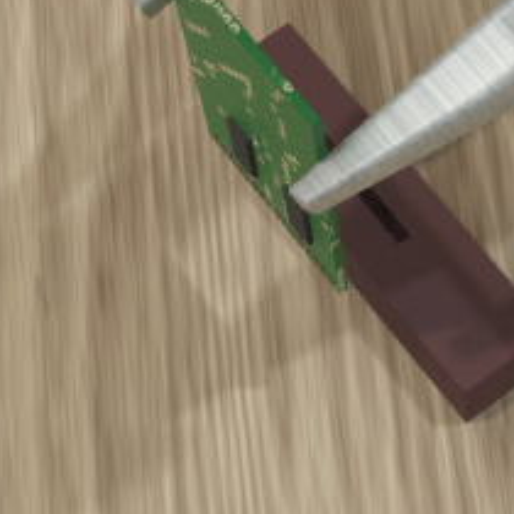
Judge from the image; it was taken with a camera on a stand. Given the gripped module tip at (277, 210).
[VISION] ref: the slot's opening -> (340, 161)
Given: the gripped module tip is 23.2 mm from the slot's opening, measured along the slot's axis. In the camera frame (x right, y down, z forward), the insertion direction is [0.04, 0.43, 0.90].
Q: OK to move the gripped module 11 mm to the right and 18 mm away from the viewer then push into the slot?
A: Yes. It's already straight, so go ahead.

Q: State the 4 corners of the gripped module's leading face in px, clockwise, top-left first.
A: (209, 134), (217, 129), (348, 289), (340, 295)

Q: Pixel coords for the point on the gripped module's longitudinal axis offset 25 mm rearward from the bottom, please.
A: (262, 138)

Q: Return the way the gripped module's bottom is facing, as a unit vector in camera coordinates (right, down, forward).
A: [0.04, 0.43, 0.90]

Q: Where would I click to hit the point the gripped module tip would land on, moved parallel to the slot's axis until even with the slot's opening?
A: (290, 269)

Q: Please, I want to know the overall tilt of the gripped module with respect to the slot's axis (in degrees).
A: 0.0°
